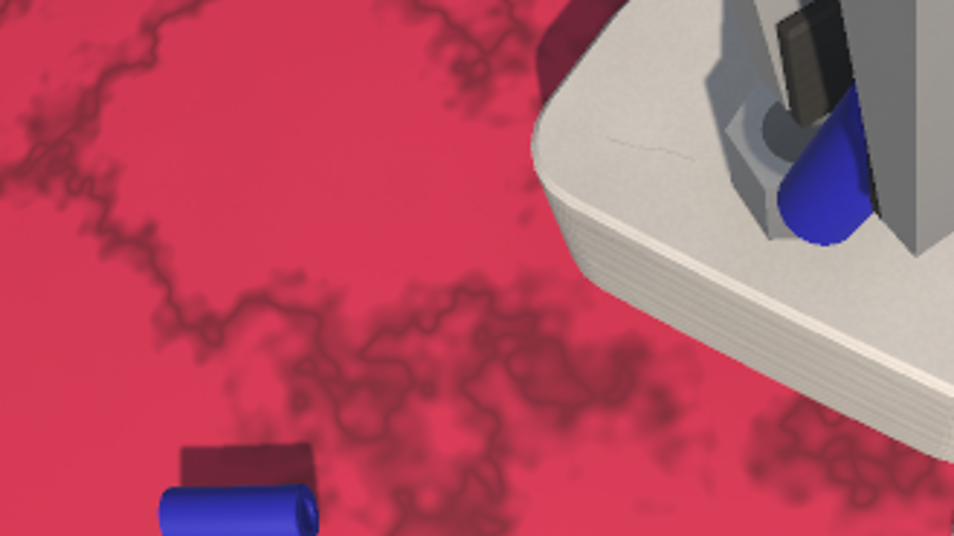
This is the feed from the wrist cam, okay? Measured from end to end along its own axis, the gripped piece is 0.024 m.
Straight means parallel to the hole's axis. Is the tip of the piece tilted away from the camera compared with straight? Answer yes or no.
yes

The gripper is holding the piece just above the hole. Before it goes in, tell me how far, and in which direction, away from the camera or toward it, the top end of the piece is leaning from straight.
5.9 degrees, toward the camera

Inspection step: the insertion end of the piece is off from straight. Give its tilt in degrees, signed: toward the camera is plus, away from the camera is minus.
-5.9°

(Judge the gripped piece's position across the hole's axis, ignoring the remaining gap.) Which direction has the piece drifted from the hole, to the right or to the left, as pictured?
It has drifted to the right.

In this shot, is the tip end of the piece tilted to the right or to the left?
It's tilted to the left.

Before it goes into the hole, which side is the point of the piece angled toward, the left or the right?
It's angled toward the left.

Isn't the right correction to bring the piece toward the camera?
No
